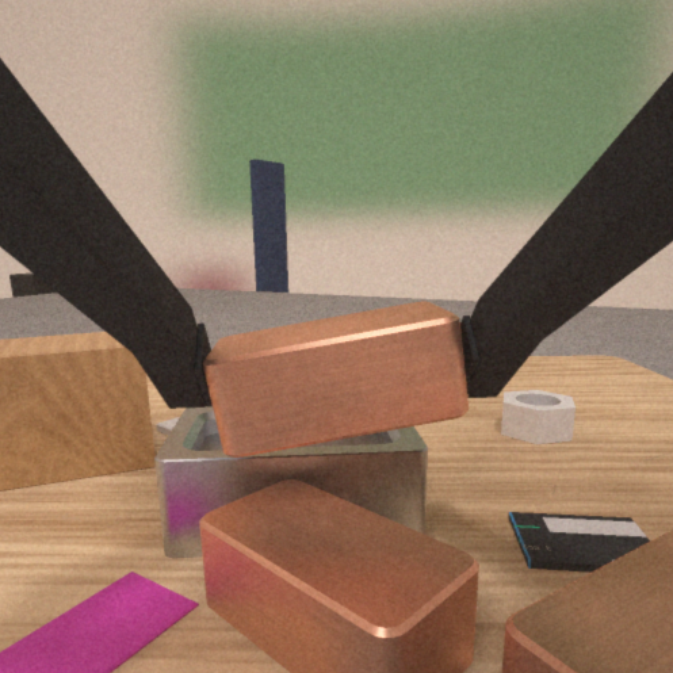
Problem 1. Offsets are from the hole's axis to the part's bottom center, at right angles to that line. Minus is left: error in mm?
13 mm

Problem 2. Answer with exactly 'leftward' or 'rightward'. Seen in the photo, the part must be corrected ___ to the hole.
leftward

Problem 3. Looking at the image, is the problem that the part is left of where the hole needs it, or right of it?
It's right of it.

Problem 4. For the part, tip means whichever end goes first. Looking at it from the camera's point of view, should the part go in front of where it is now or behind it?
behind

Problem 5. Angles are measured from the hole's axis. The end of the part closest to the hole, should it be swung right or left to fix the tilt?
It should be swung left.
